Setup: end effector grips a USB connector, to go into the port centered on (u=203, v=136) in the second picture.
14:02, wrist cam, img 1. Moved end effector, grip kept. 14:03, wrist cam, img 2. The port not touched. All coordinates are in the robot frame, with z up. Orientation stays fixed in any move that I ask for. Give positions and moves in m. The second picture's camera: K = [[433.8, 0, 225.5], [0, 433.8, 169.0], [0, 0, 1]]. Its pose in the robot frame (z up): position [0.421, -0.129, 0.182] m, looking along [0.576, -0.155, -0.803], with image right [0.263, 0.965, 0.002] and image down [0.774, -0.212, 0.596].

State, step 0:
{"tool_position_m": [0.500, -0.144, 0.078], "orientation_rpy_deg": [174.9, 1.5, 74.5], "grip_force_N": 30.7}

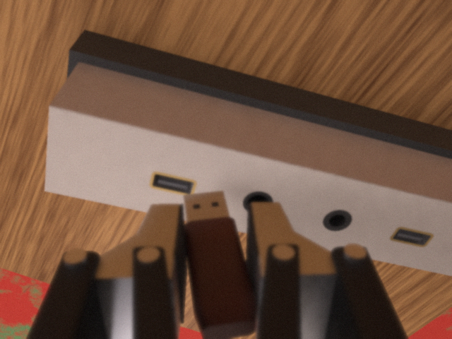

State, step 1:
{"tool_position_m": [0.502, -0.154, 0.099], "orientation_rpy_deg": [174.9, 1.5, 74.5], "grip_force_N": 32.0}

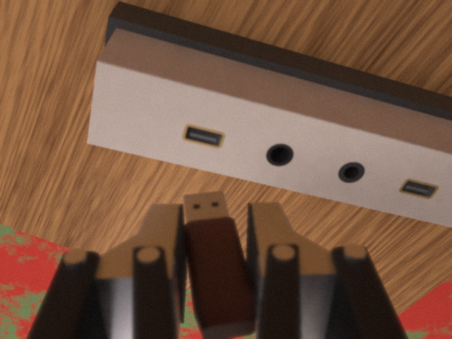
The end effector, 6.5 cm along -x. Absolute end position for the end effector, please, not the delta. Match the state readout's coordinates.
[0.437, -0.154, 0.099]

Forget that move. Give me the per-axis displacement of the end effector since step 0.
[0.002, -0.010, 0.021]

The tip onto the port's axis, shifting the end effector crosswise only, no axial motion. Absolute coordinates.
[0.501, -0.155, 0.099]
